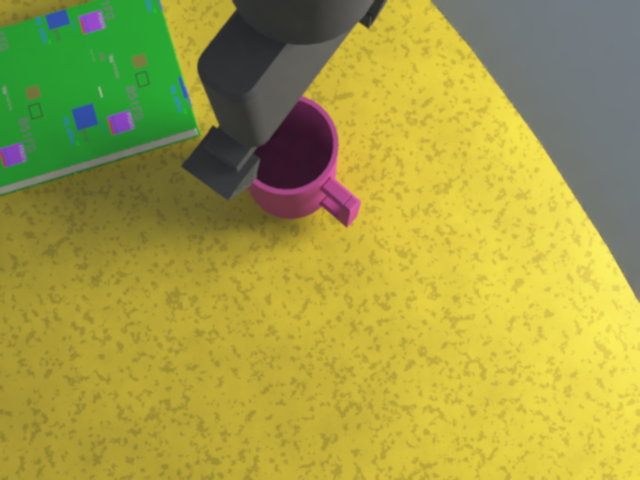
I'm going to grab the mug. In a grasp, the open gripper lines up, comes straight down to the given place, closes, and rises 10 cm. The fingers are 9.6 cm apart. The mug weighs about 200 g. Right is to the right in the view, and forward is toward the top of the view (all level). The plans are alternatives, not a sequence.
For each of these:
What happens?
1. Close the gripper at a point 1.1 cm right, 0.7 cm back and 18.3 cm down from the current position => It's held firmly, and lifts cleanly.
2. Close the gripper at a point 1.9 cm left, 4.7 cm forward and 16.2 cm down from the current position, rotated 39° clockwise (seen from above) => It slips out as the fingers close.
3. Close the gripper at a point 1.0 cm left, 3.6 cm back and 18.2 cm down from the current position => A finger hits the mug on the way in.
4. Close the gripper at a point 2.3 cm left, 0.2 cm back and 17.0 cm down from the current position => A finger hits the mug on the way in.
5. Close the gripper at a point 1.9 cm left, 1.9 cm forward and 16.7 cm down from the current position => It's held firmly, and lifts cleanly.
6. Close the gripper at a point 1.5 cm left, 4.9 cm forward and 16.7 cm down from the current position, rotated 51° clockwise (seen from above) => It slips out as the fingers close.
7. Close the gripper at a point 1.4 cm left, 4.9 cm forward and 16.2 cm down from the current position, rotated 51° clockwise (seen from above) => It slips out as the fingers close.
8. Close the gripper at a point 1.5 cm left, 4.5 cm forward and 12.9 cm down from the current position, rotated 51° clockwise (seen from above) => The fingers miss it, and close on air.
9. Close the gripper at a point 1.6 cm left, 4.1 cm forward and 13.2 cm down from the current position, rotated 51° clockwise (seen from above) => The fingers miss it, and close on air.
